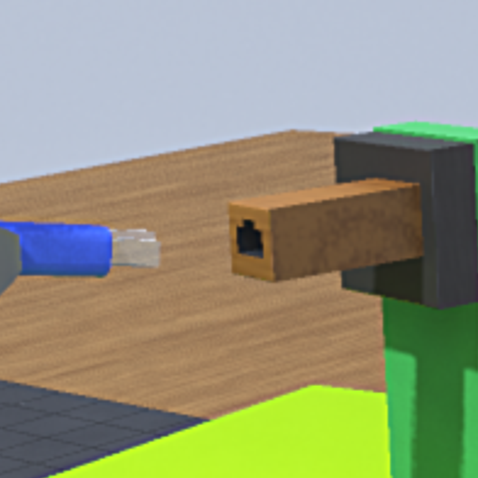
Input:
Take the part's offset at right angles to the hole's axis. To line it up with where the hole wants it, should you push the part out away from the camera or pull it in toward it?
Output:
Pull in

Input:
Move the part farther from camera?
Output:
No

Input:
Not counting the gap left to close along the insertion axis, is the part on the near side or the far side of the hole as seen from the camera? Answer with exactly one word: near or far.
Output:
far

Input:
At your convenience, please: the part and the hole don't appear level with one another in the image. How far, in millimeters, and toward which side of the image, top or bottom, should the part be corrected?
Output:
Toward the bottom, 1.6 mm

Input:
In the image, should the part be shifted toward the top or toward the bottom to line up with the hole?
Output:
Toward the bottom

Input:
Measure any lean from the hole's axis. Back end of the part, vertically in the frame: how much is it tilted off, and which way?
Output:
9.9°, up

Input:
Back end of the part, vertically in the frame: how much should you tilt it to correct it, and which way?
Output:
9.9°, down

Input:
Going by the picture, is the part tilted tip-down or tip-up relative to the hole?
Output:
tip-down
